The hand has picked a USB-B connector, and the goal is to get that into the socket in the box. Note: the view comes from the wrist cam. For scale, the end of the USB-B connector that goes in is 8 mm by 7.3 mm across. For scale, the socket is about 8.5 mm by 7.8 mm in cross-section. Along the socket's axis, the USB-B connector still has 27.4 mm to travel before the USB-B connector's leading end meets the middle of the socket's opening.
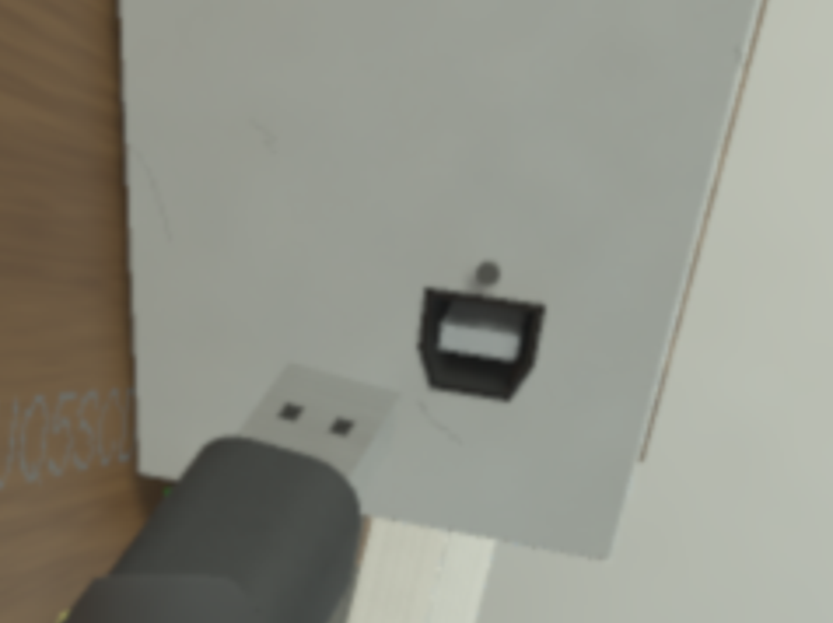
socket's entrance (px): (476,346)
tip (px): (338,422)
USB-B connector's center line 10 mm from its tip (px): (286,502)
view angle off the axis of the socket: 31 degrees
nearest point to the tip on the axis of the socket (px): (402,541)
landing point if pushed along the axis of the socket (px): (425,235)
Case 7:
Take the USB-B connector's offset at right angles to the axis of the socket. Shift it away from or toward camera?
Away
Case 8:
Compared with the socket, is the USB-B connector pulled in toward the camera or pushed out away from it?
Pulled in
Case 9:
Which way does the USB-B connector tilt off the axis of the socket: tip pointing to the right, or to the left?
right
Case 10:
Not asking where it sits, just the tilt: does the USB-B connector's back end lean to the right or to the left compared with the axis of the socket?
left
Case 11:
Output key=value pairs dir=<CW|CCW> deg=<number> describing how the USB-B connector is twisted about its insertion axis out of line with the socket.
dir=CW deg=3
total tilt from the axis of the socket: 5 degrees
